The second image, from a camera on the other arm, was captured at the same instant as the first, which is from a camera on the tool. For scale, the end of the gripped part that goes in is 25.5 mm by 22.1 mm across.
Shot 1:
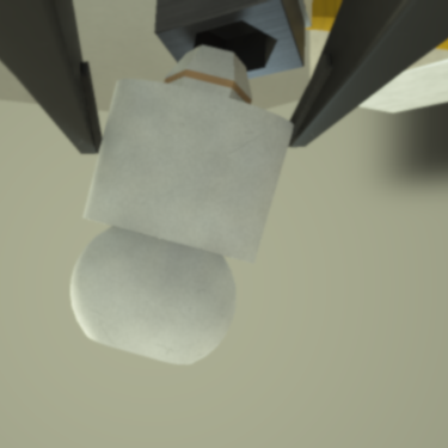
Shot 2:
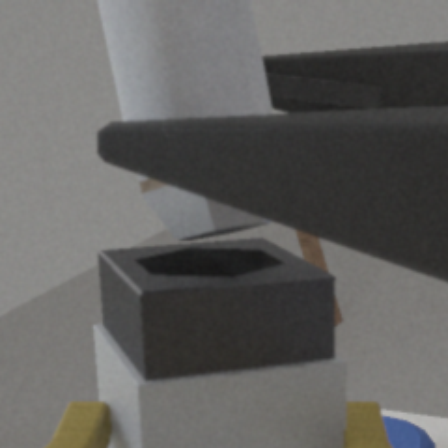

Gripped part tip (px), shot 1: (216, 60)
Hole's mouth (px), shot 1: (232, 51)
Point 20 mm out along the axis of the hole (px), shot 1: (229, 117)
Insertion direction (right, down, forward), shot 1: [0.06, -0.99, 0.12]
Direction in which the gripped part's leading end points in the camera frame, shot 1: [0.26, -0.96, -0.10]
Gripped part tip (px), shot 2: (224, 231)
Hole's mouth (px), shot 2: (209, 261)
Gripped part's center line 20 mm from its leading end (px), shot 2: (200, 111)
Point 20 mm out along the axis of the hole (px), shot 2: (204, 136)
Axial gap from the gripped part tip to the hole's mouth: 4.1 mm
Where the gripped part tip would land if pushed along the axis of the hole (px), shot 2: (225, 256)
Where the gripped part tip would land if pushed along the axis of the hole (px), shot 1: (216, 46)
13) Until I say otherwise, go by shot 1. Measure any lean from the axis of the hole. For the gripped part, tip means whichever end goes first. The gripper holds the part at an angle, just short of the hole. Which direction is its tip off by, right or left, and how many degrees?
Right, 13 degrees
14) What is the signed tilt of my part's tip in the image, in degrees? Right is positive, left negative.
13°
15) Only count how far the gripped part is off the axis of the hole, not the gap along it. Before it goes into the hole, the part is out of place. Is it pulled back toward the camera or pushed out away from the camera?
Pulled back
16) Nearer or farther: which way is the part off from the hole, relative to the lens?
Nearer
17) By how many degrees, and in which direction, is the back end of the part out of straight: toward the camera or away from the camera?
11°, away from the camera
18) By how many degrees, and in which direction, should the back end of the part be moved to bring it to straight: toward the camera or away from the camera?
11°, toward the camera
